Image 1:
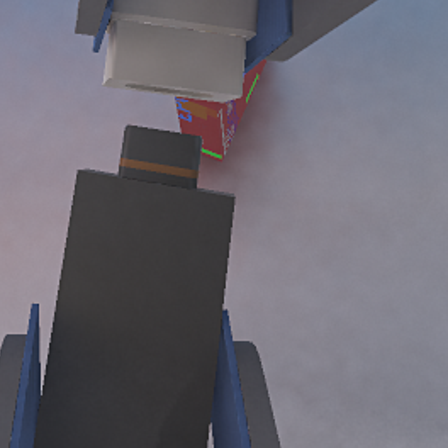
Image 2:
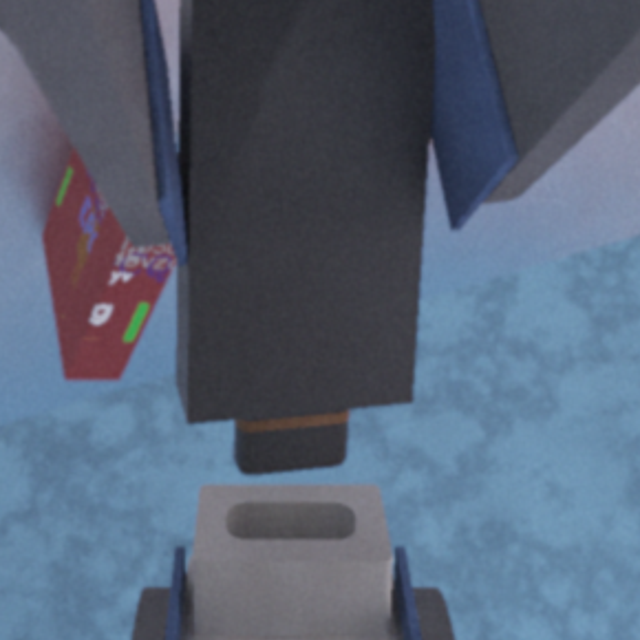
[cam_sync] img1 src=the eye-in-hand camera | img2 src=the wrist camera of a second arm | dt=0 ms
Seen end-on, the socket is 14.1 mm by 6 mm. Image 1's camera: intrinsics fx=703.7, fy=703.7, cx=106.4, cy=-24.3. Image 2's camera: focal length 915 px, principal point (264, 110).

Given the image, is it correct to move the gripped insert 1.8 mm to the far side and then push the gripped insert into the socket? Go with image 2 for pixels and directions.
Not yet. That move goes the wrong way. Swing the gripped insert's tail end 3 degrees to the near side, pivoting on its tip. Twist it 13 degrees clockwise, as seen from its tail end. Shift the gripped insert 1.8 mm to the near side. Then push it straight in.

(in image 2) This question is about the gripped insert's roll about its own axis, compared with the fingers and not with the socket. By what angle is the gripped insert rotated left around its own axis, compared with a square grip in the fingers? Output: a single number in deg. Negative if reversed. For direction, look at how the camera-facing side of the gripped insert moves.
-8

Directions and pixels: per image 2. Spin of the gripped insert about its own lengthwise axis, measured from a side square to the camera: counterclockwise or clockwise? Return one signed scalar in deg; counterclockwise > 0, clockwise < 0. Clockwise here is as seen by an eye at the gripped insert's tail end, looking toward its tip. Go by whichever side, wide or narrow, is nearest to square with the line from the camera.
16

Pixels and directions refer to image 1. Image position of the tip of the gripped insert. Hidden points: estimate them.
(164, 130)

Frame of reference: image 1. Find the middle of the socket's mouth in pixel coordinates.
(169, 91)

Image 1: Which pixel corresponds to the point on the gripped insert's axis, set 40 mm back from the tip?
(126, 407)

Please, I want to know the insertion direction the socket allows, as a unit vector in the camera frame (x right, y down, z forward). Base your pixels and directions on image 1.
[0.12, -0.96, 0.26]

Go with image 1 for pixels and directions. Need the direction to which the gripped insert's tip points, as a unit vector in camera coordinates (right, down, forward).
[0.16, -0.96, 0.22]

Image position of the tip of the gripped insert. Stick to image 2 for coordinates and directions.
(290, 460)

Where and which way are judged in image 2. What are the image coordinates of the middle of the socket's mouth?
(291, 520)

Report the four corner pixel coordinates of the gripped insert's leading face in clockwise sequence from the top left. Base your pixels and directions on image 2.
(233, 456), (336, 445), (347, 465), (240, 477)

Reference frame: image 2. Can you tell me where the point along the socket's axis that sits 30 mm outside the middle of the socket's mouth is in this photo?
(293, 262)

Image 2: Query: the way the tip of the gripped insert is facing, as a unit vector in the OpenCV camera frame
[-0.03, 0.98, 0.19]

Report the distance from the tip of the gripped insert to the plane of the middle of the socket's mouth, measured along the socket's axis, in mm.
6.1 mm

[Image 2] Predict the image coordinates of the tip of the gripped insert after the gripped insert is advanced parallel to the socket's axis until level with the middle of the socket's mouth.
(289, 509)

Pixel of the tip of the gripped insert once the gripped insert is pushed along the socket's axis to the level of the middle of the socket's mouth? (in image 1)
(168, 92)

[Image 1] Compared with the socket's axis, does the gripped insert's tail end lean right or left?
left

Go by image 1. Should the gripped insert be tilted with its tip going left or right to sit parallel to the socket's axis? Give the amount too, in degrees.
left, 2 degrees
